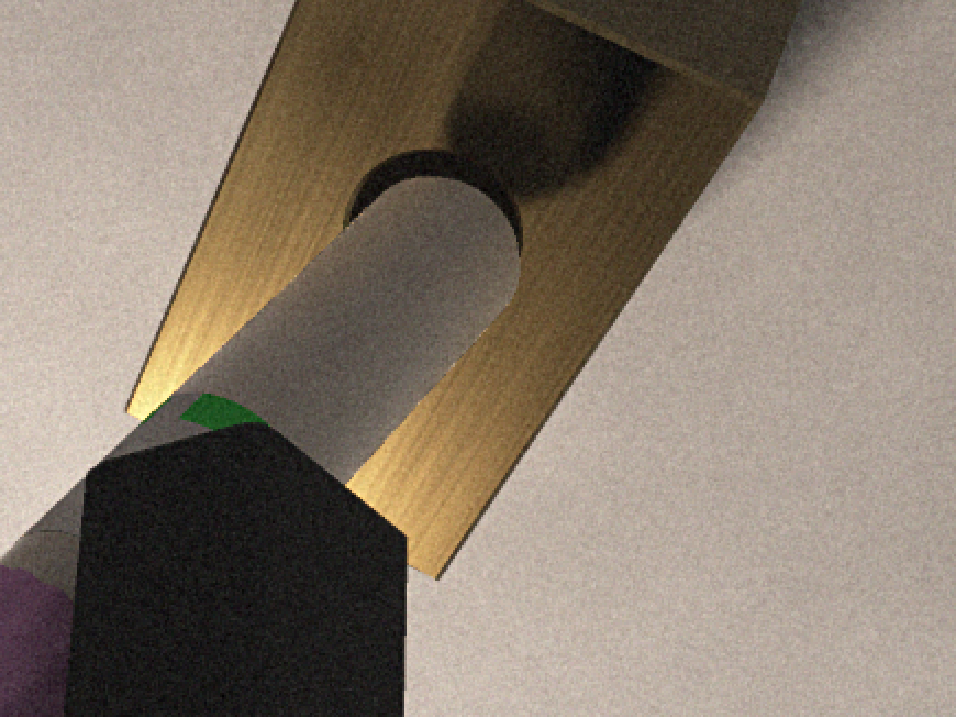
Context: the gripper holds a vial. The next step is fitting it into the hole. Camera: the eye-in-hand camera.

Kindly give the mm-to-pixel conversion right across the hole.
14.7
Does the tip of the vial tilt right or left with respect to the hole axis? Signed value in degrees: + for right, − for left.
11
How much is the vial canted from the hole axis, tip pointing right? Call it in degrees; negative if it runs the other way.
11
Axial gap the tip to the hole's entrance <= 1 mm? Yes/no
no
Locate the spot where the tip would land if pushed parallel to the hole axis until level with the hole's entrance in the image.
(468, 211)
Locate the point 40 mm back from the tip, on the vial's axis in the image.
(90, 613)
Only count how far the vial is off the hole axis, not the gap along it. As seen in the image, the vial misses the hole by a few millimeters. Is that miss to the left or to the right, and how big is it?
To the right, 2 mm
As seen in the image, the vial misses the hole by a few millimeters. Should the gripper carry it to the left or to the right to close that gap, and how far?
To the left, 2 mm
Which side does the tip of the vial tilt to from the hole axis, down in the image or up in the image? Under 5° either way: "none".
up
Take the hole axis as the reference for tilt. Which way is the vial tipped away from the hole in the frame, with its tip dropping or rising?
rising
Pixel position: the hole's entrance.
(430, 235)
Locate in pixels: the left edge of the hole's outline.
(348, 217)
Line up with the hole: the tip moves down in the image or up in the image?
down
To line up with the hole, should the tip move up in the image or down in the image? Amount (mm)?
down, 2 mm
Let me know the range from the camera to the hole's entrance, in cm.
12.0 cm
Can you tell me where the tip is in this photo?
(446, 247)
